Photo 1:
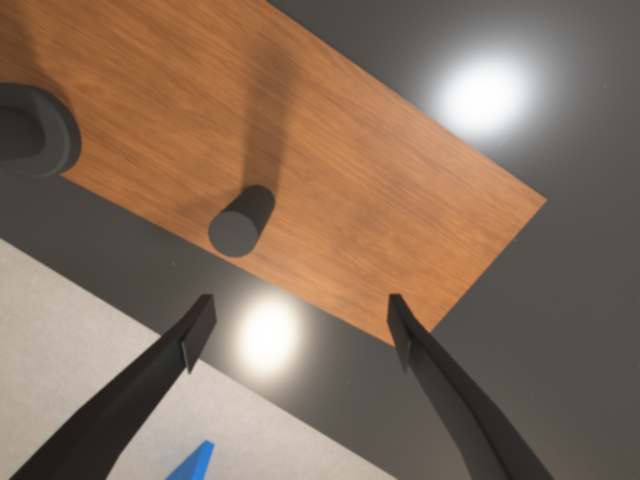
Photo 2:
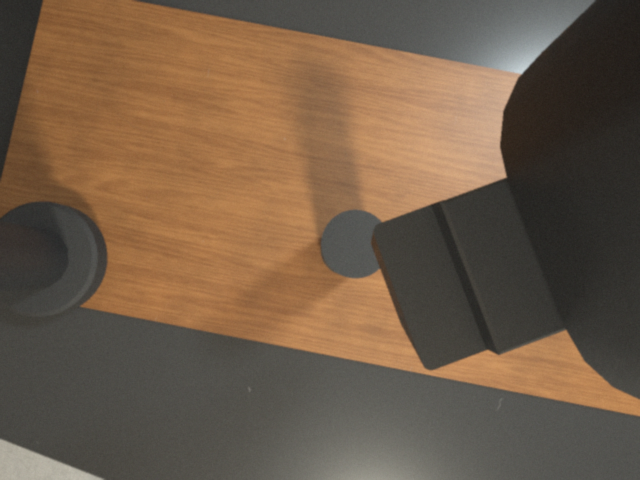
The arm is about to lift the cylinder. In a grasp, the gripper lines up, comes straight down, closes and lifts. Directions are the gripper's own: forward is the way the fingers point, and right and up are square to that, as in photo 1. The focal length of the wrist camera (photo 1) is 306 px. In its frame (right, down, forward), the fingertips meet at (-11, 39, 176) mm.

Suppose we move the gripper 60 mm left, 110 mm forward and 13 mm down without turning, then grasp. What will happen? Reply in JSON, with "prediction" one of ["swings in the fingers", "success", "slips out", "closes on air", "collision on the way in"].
{"prediction": "slips out"}

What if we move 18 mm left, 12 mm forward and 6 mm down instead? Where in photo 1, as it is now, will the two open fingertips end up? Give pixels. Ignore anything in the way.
(193, 305) and (353, 305)

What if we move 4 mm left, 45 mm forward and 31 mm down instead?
(234, 309) and (367, 309)

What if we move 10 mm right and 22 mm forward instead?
(242, 288) and (396, 287)

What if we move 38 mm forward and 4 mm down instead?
(233, 281) and (375, 281)

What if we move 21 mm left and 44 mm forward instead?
(205, 272) and (345, 272)

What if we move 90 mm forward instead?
(248, 247) and (365, 247)

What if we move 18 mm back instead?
(204, 327) and (394, 327)

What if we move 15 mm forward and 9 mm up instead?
(221, 280) and (383, 280)
